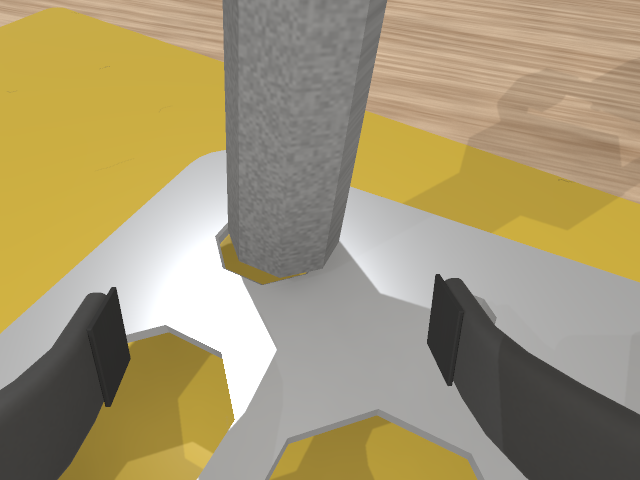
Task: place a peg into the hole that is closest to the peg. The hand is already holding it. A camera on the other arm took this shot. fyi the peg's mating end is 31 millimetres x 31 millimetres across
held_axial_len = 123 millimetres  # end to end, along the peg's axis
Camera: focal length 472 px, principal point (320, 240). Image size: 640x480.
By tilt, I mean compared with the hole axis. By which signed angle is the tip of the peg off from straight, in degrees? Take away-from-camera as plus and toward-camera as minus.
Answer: -2.8°
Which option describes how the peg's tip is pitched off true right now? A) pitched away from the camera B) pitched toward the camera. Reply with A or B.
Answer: B
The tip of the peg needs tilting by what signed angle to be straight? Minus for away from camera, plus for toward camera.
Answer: -2.8°
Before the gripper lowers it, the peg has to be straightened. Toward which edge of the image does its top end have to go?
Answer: Left
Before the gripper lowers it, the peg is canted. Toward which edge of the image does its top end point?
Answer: Right
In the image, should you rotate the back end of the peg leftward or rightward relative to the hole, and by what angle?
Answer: Leftward, 7.1°
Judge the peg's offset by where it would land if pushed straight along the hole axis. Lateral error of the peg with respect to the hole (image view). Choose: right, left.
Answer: Right
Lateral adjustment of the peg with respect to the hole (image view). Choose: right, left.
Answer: Left
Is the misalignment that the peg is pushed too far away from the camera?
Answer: No
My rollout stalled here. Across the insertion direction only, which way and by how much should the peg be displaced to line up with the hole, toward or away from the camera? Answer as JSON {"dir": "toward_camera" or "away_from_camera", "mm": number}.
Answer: {"dir": "away_from_camera", "mm": 3.0}
